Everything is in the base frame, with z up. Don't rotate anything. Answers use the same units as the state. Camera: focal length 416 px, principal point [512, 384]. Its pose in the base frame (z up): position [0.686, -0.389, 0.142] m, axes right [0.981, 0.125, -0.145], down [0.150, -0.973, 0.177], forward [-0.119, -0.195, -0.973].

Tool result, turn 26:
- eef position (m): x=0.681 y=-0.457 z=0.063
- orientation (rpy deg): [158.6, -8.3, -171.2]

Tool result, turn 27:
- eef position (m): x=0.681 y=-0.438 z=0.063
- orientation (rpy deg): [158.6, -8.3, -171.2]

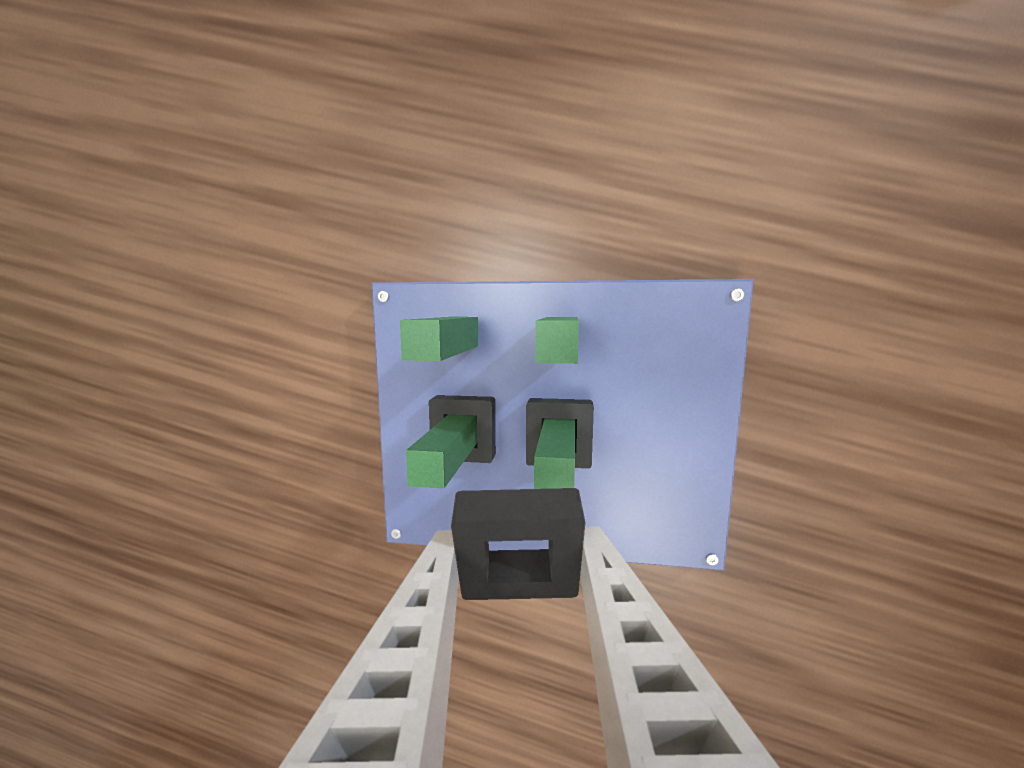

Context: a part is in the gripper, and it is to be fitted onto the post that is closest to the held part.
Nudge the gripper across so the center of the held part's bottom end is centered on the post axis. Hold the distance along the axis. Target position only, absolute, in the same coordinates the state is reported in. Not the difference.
x=0.687 y=-0.437 z=0.063
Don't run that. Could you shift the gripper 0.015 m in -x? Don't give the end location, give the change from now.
x=-0.015 y=0.000 z=0.000
